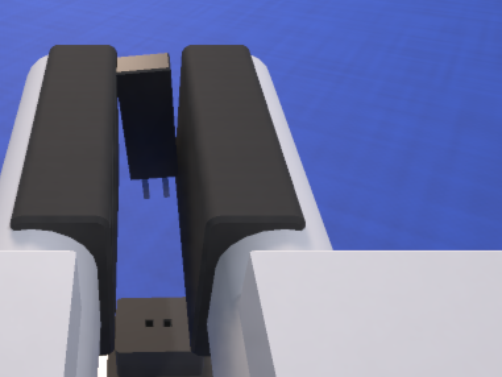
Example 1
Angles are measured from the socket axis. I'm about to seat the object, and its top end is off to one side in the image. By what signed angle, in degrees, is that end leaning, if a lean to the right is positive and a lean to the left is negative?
-4°
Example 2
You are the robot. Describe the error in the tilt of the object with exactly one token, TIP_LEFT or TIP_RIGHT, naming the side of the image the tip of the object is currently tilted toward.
TIP_RIGHT
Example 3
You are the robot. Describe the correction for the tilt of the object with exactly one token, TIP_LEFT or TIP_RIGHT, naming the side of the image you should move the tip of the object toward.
TIP_LEFT
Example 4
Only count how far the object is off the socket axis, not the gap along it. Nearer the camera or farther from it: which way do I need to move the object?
Nearer the camera.
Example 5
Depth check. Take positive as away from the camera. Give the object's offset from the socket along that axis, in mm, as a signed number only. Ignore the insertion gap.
+5
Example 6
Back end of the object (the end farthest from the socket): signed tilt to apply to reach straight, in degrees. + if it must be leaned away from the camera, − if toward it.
9°
